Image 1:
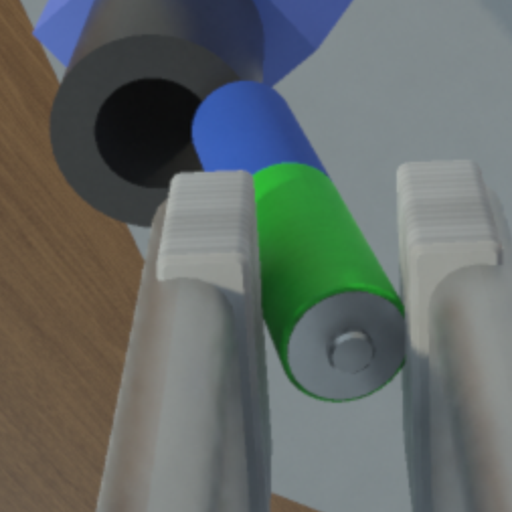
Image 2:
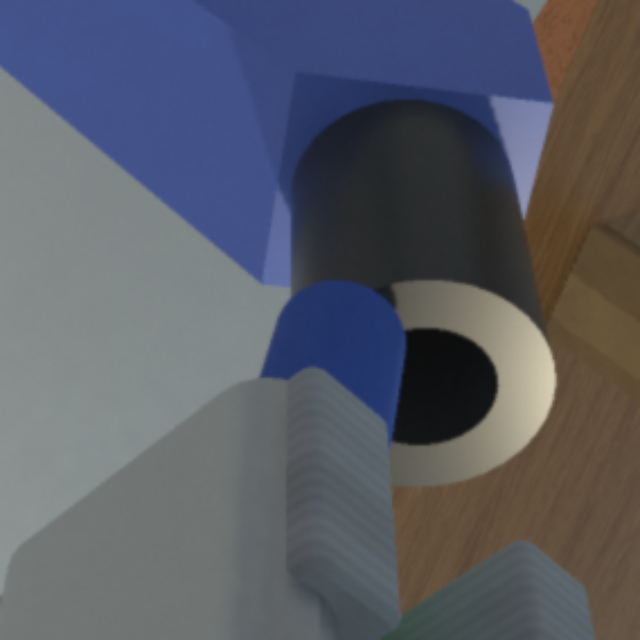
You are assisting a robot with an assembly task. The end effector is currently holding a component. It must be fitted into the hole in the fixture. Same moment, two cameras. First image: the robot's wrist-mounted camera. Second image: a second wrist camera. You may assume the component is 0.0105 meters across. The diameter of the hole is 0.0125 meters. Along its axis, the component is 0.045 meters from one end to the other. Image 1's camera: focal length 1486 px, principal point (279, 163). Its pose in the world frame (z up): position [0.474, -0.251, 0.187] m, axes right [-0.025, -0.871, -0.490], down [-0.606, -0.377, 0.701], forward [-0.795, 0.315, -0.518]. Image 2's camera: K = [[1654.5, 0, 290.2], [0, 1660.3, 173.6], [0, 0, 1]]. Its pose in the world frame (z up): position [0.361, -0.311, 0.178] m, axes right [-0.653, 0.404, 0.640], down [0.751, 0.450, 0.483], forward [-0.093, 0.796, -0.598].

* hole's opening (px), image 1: (154, 134)
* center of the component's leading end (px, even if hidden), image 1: (242, 127)
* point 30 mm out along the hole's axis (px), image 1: (124, 271)
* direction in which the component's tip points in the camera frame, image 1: [-0.21, -0.40, 0.89]
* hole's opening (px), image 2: (422, 387)
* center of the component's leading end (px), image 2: (340, 337)
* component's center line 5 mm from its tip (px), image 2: (333, 368)
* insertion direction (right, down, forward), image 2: [0.00, -0.53, 0.85]
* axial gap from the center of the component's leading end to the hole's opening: 1.2 mm
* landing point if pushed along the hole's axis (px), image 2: (340, 328)
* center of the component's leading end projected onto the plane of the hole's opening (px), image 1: (242, 123)
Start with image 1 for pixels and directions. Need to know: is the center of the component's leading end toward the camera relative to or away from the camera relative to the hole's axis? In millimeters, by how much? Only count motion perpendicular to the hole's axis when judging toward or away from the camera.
toward, 2.7 mm
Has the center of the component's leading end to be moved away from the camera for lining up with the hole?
yes
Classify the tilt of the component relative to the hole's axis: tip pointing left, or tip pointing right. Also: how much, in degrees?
left, 12 degrees
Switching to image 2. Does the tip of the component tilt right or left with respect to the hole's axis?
right
